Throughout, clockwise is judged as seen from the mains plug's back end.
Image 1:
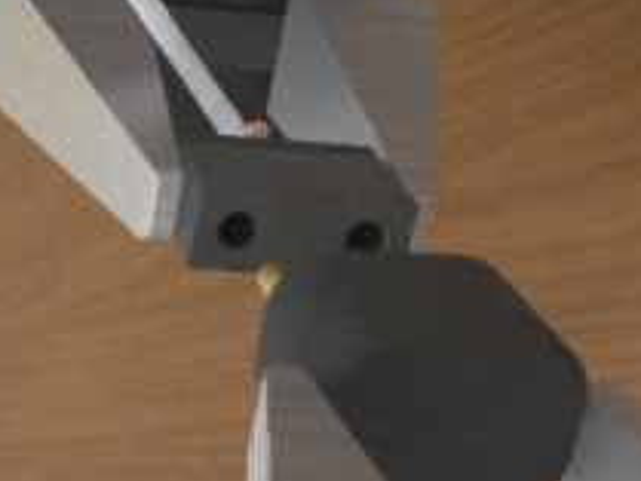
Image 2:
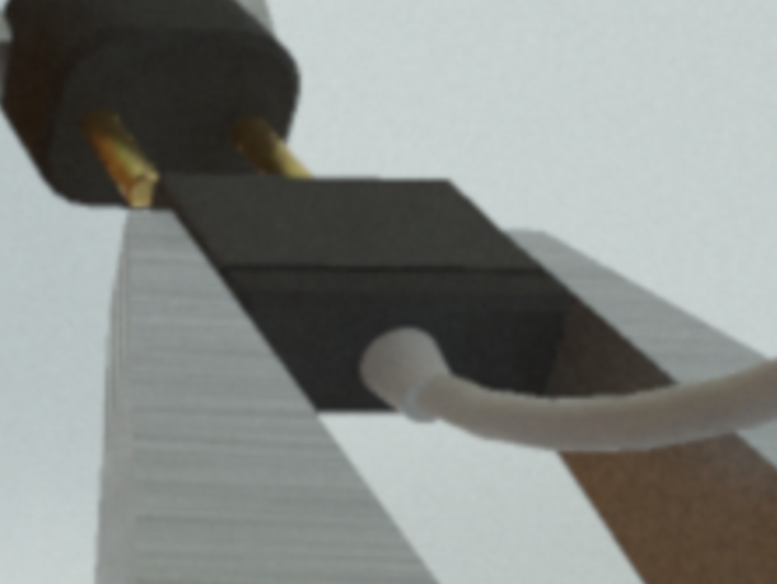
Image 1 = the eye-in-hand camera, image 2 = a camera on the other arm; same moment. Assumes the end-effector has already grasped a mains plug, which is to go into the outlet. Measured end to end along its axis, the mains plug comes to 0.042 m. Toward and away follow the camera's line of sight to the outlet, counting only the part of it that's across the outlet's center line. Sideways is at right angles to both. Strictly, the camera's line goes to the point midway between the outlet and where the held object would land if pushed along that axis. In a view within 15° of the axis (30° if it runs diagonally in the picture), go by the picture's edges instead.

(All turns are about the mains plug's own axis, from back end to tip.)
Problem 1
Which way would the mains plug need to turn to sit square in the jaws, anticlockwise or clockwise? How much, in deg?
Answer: clockwise, 1°
